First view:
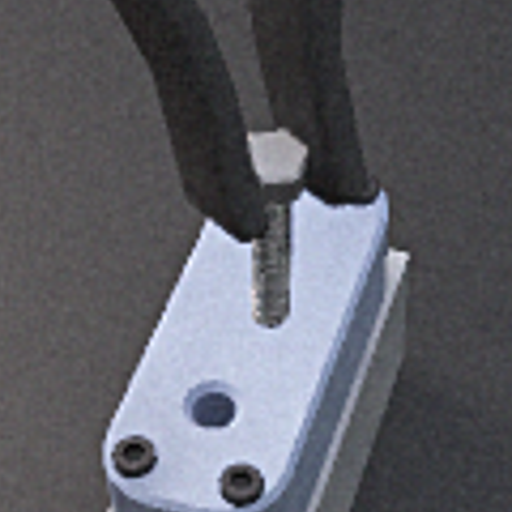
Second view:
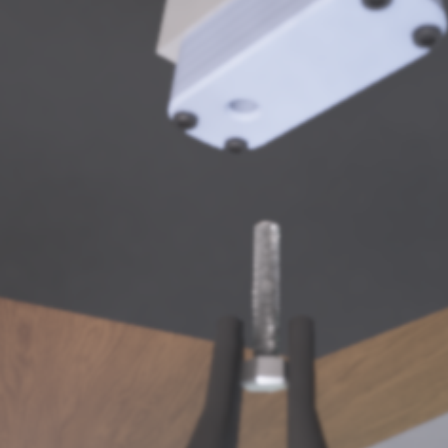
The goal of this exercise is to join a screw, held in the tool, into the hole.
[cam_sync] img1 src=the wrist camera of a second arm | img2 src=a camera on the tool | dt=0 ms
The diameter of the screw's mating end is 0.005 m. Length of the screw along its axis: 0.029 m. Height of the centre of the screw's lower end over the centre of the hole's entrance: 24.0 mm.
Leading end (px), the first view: (270, 313)
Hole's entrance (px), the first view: (213, 405)
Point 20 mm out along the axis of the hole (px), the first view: (206, 313)
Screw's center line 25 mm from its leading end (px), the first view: (273, 177)
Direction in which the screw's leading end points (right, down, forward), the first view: [-0.04, 0.64, 0.77]
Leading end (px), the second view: (266, 226)
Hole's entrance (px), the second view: (243, 110)
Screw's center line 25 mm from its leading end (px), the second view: (265, 362)
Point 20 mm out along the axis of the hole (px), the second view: (236, 193)
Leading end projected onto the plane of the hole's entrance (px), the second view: (270, 127)
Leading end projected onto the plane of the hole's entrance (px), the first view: (274, 424)
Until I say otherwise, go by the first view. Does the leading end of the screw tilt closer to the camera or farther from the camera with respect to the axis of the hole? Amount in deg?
Farther, 0.9°
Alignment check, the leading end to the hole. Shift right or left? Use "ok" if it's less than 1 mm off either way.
Left
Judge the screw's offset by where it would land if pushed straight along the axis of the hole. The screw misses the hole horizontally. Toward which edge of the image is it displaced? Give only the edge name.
right
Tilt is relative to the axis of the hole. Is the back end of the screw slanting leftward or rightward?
It slants rightward.
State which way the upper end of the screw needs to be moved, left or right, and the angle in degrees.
Left, 2.0 degrees
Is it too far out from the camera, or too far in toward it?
Too far in toward the camera, 4 mm.
